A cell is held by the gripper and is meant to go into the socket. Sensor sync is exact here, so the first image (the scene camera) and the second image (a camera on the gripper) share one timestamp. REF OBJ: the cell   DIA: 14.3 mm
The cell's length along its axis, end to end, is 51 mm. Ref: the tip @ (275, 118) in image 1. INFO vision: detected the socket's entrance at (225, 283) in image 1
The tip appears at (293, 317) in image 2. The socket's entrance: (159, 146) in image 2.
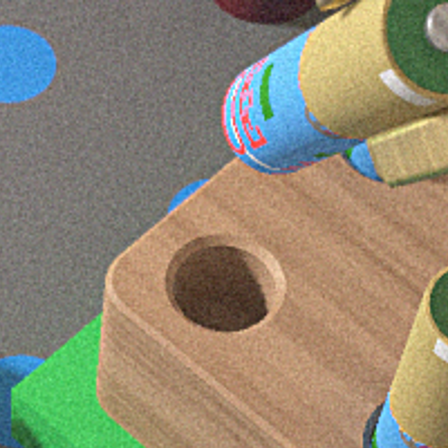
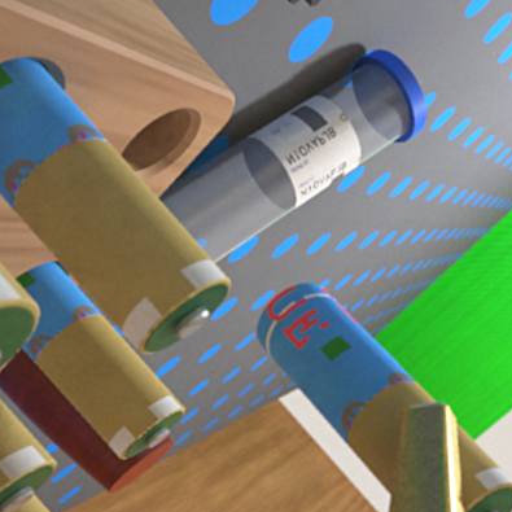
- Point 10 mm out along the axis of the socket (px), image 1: (232, 242)
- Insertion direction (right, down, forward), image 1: [-0.02, 0.45, 0.89]
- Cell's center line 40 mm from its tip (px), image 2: (438, 474)
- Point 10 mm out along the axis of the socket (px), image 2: (199, 190)
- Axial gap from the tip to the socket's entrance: 37 mm
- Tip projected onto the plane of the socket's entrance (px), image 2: (148, 152)
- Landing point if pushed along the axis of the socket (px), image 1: (241, 283)

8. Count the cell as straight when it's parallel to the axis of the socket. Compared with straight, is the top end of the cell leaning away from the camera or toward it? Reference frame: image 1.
Toward

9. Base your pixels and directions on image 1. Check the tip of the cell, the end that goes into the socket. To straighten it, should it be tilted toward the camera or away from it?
Toward the camera

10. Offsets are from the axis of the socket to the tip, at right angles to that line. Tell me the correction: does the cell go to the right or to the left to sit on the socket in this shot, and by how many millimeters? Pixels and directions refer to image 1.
To the left, 2 millimeters

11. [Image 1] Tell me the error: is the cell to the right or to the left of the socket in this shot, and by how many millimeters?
To the right, 2 millimeters

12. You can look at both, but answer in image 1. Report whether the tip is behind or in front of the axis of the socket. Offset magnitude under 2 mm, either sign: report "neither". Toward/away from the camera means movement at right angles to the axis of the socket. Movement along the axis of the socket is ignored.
neither

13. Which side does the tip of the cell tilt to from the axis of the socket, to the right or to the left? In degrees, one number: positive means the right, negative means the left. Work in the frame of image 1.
-17

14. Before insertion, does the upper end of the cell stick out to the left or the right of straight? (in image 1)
right

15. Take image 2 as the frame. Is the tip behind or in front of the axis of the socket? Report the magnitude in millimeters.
In front, 1 mm

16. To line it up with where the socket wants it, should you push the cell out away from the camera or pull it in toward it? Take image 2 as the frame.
Push out
